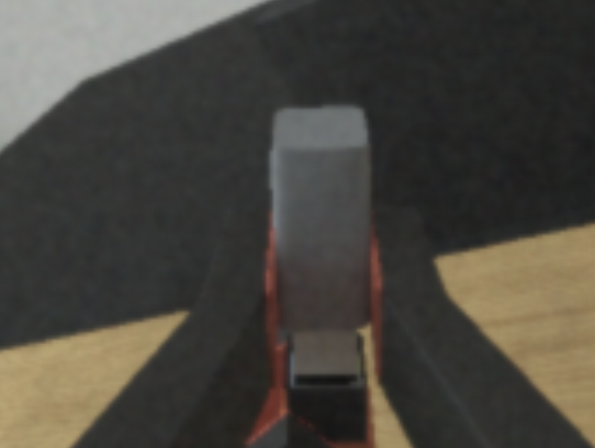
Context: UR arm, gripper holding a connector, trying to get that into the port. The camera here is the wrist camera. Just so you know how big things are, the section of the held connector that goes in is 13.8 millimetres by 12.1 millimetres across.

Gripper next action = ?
It's lined up and straight, so guide it straight in.
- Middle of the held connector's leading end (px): (325, 352)
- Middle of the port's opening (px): (325, 360)
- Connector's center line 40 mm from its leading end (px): (320, 172)
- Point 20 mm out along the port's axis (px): (323, 275)
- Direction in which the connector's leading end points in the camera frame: [0.02, 0.93, 0.36]
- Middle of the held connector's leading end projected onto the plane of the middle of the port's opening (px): (325, 360)
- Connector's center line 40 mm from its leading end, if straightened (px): (320, 172)
